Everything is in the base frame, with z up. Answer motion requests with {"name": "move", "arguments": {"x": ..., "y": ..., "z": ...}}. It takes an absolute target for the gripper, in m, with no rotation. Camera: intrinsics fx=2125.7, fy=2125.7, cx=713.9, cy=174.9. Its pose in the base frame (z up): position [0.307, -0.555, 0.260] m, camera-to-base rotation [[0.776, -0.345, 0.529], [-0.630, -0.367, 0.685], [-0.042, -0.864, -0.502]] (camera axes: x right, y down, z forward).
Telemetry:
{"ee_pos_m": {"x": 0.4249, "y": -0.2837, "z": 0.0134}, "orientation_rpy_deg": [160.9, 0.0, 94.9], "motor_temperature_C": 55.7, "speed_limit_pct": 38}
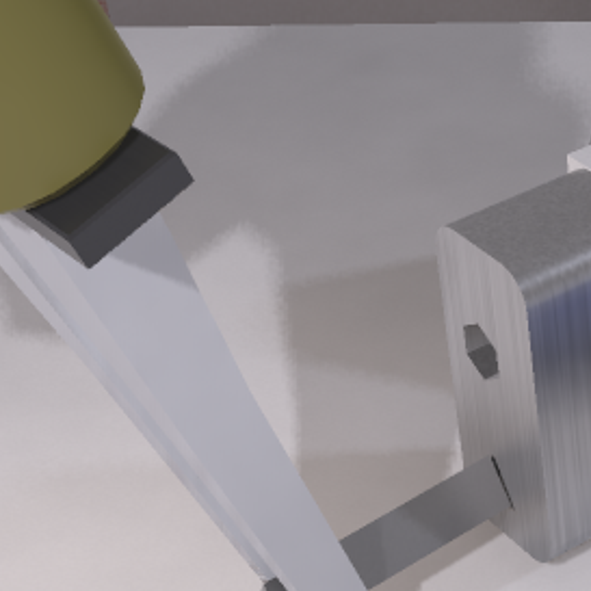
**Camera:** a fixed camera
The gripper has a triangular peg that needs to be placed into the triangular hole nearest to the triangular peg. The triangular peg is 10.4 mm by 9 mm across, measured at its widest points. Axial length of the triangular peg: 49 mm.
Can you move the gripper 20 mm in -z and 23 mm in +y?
{"name": "move", "arguments": {"x": 0.4249, "y": -0.2607, "z": -0.0066}}
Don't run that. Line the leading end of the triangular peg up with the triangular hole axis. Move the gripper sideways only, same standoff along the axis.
{"name": "move", "arguments": {"x": 0.4249, "y": -0.2843, "z": 0.0125}}
